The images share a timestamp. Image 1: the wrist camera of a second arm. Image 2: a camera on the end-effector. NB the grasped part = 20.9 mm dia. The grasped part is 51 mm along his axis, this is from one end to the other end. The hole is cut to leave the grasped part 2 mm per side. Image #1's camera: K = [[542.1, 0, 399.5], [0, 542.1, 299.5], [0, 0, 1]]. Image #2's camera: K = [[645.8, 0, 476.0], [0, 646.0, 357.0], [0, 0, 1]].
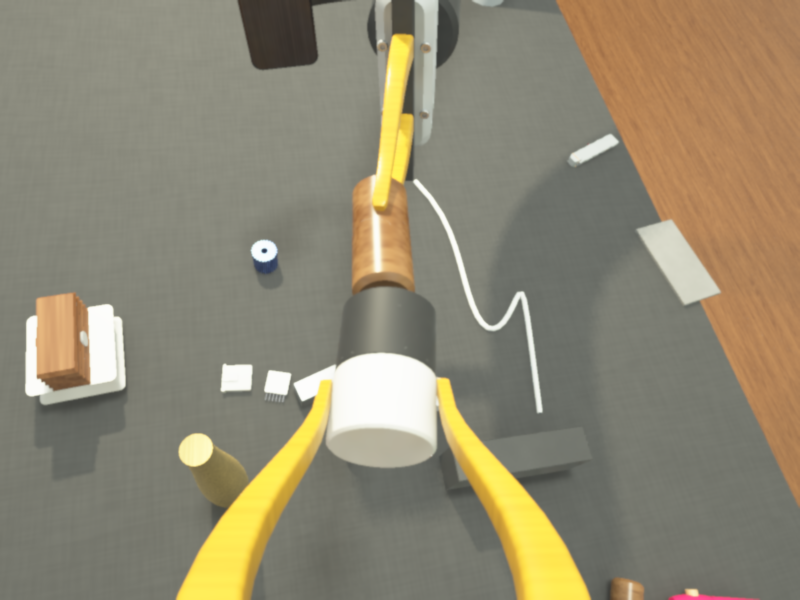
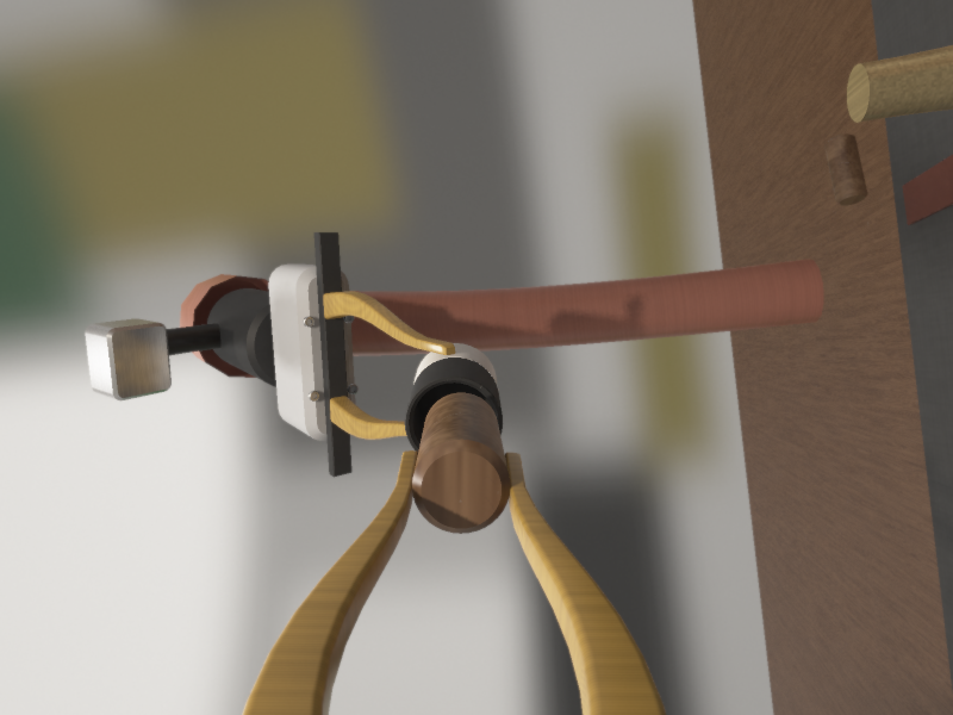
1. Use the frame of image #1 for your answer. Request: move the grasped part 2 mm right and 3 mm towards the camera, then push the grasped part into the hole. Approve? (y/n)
No. Swing the grasped part's rear end 5 degrees right, pivoting on its tip. Then make that move, and push it straight in.
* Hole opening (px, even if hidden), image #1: x=389, y=315
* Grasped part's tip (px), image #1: x=383, y=296
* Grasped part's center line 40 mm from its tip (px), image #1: x=380, y=212
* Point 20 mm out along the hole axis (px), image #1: x=392, y=267
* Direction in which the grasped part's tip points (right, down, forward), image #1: [0.05, 0.79, -0.61]
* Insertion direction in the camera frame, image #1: [-0.04, 0.80, -0.60]
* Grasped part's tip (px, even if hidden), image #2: x=461, y=426
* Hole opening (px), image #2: x=453, y=423
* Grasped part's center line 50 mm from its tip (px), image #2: x=461, y=489
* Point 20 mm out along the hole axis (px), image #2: x=452, y=449
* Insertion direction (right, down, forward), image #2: [-0.01, -0.25, 0.97]
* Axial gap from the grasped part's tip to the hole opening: 9 mm
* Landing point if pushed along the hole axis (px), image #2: x=461, y=416
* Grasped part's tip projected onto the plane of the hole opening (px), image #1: x=382, y=319

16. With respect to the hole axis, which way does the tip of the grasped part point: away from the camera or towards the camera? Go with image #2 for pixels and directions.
Away

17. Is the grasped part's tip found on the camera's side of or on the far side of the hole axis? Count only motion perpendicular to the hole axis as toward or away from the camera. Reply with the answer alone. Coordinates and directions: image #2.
Camera's side

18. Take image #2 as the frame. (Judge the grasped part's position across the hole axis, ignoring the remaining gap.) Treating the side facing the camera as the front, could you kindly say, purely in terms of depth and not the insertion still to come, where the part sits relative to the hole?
In front of it
